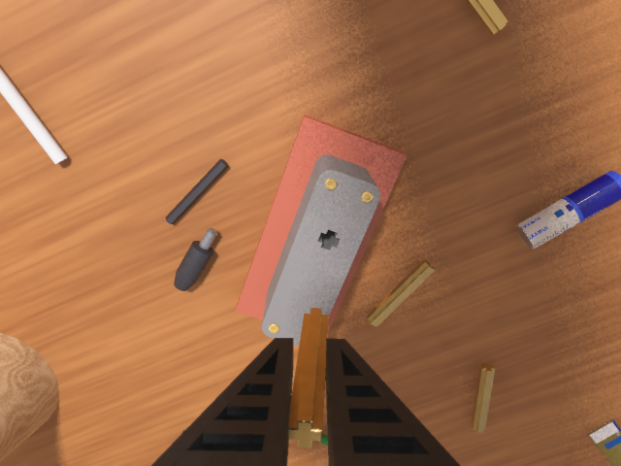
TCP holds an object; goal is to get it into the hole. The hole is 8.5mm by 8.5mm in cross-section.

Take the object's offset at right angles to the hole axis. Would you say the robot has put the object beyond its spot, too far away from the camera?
Yes

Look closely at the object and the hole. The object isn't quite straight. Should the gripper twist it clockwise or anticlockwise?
clockwise

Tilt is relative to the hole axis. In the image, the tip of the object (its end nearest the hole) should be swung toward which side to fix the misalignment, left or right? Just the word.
left

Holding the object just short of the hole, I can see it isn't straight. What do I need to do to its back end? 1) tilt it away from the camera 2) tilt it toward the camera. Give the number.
2

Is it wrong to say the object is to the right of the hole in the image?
Yes
